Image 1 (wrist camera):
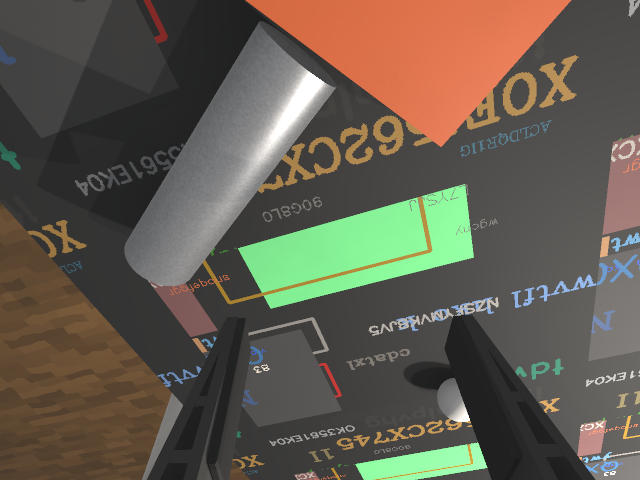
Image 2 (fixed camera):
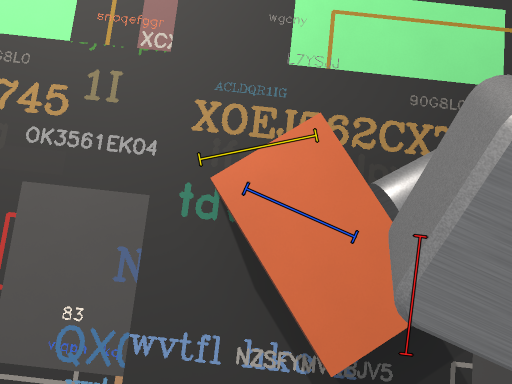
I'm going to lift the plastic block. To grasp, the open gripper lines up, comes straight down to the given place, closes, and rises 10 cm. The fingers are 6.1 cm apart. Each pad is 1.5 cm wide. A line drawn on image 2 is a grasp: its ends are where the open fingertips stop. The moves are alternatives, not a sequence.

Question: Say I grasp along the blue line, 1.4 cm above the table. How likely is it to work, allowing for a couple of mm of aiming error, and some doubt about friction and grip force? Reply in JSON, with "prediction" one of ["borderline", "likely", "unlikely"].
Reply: {"prediction": "unlikely"}

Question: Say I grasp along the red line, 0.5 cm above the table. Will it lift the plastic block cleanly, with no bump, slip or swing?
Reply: No
